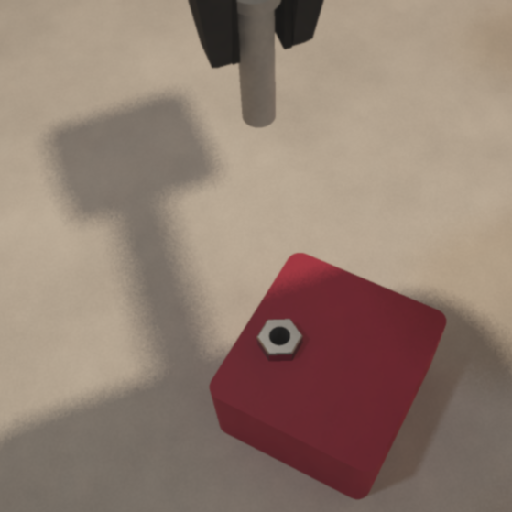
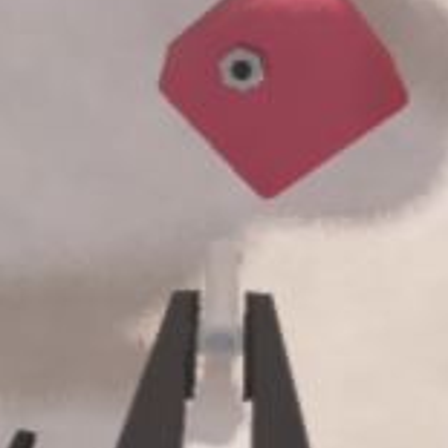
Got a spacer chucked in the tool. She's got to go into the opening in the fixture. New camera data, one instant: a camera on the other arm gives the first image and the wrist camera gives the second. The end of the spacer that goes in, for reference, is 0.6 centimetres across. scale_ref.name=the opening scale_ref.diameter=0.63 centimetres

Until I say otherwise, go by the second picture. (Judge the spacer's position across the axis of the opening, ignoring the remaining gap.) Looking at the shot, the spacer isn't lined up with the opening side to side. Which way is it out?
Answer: Left
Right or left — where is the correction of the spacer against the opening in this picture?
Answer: Right
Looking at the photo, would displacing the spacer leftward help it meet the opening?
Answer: No
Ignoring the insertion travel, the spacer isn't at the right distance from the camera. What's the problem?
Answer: It's too far from the camera.
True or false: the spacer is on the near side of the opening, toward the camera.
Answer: False
